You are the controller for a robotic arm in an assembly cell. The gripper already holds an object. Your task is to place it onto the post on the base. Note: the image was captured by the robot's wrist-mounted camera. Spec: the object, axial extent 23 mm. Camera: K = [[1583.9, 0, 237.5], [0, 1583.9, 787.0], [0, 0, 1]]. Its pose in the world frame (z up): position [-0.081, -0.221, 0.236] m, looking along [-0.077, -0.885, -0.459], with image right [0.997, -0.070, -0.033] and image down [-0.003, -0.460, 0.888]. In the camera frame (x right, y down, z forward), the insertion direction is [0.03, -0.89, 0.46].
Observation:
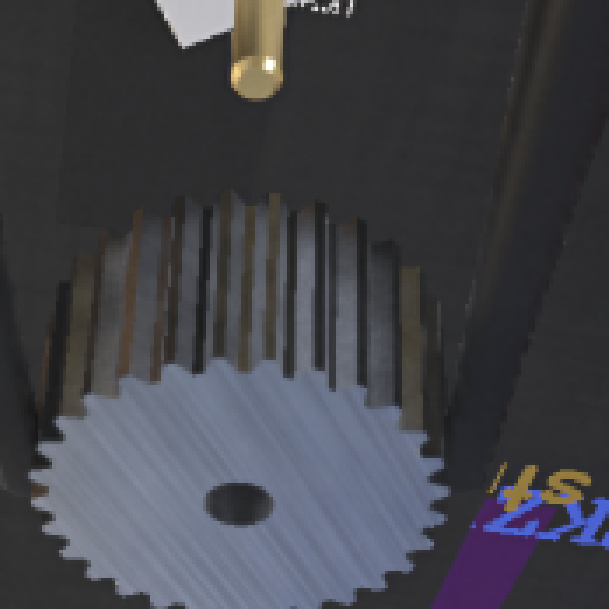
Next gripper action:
It's lined up and straight, so slide it straight on.

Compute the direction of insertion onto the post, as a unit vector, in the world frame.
[0.00, 0.00, -1.00]

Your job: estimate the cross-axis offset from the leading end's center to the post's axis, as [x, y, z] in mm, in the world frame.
[0.1, 0.0, 0.0]

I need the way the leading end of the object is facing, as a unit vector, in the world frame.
[0.00, 0.00, -1.00]
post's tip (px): x=256, y=82
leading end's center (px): x=245, y=346
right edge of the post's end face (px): x=275, y=83
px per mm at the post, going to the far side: 6.7
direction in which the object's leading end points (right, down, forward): [0.03, -0.89, 0.46]
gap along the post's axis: 44 mm
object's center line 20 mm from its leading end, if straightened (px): x=240, y=485
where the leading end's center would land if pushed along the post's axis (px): x=256, y=83
